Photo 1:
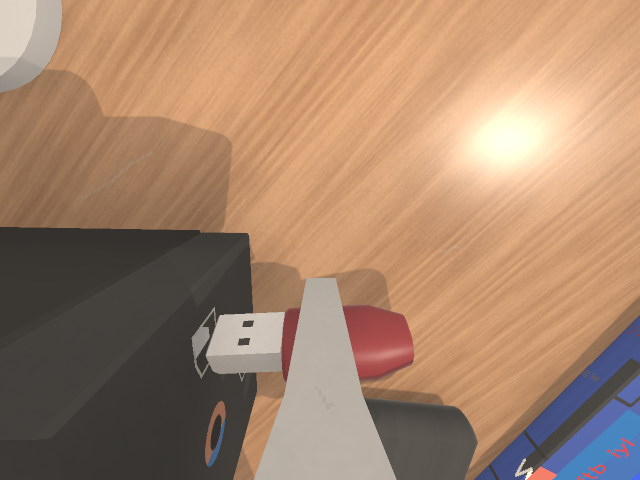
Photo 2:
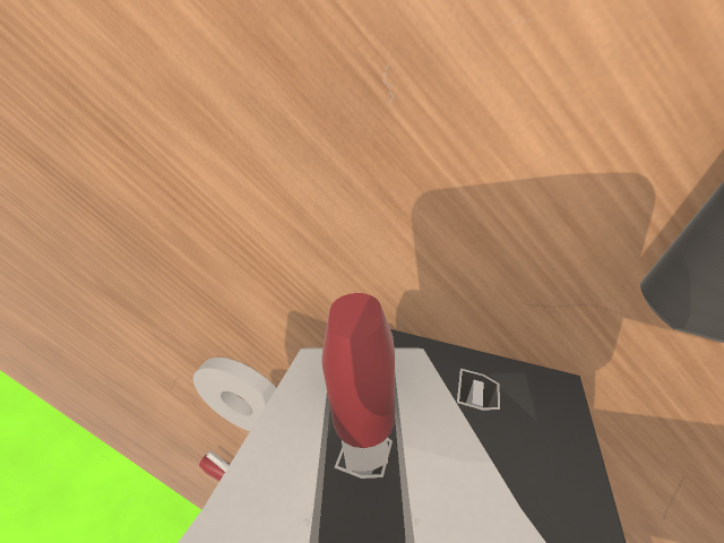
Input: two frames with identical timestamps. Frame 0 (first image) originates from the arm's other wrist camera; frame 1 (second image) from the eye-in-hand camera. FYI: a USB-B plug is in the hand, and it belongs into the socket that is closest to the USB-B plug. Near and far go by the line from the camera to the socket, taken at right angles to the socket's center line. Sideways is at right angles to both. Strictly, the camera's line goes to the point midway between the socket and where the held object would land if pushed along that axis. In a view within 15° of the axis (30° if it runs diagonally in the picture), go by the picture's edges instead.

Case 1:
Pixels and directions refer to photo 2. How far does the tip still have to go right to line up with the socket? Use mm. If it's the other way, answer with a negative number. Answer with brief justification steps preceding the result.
Tip at x=367, y=448, socket at x=365, y=450
Gap along the axis ≈ 2.0 mm
Pushed straight in, it lands at x=367, y=453
Its miss has a component of 1.8 px right
Scale that way ≈ 5.25 px/mm
Offset = 1.8 / 5.25 = 0.3 mm
Answer: -0.3
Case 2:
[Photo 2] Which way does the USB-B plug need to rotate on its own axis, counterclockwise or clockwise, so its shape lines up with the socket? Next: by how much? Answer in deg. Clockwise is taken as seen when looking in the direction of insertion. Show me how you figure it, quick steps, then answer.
Across its tip, its midline runs from x=347, y=448 to x=387, y=447
Matched to the socket, that would run from x=349, y=442 to x=386, y=454
So it's rolled about 19° counterclockwise
Answer: Clockwise, 19°
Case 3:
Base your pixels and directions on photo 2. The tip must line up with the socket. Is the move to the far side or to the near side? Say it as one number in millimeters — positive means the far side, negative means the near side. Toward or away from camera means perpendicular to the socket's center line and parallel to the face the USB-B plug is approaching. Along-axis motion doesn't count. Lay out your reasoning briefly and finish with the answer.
Photo 2: tip at x=367, y=448, socket at x=365, y=450
Photo 1: tip at x=217, y=347, socket at x=206, y=343
Let g be the gap along the axis, d the offset away from photo 2's camera, and s the offset to the right in photo 2
s ≈ 0.3 mm
In photo 2 it looks 0.4 mm out along the axis: 0.42 g + 0.91 d - 0.01 s = 0.4
In photo 1 it looks 1.9 mm out along the axis: 0.94 g + 0.2 d + 0.28 s = 1.9
Solving: g = 2.0 mm, d = -0.5 mm
Answer: +0.5
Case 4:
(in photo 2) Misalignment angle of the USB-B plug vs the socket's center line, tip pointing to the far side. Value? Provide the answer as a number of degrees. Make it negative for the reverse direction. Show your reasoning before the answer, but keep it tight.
Tip at x=367, y=448
30 mm back along its center line: x=356, y=329
If it were straight, that would be at x=369, y=333
The difference has a component of 4.1 px to the far side
At about 5.55 px/mm, that's 4.1 / 5.55 = 0.7 mm
Its back end leans asin(0.7 / 30) = 1° that way, so its tip points to the near side
Answer: -1
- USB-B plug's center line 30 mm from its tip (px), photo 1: x=389, y=339
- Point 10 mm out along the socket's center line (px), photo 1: x=263, y=343
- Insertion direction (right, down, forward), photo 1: [-1.00, -0.02, -0.01]
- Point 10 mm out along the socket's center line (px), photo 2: x=365, y=421
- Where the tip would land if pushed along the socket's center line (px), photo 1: x=205, y=346
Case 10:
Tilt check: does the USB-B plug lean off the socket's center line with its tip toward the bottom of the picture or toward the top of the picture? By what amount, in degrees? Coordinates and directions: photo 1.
Down, 3°
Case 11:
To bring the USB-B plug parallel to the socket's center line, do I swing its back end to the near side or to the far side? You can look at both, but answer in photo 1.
Far side
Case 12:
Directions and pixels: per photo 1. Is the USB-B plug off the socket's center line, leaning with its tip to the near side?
No
